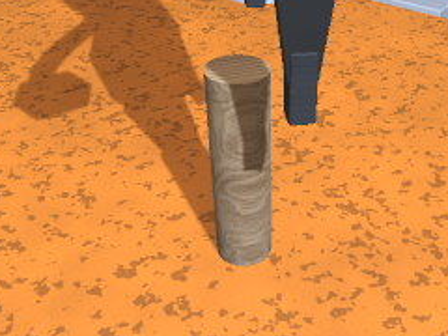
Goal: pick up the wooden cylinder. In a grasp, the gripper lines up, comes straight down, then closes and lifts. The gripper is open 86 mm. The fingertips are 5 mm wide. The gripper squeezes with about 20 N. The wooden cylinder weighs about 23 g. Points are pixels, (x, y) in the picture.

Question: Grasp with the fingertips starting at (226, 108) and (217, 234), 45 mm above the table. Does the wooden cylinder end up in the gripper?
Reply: Yes
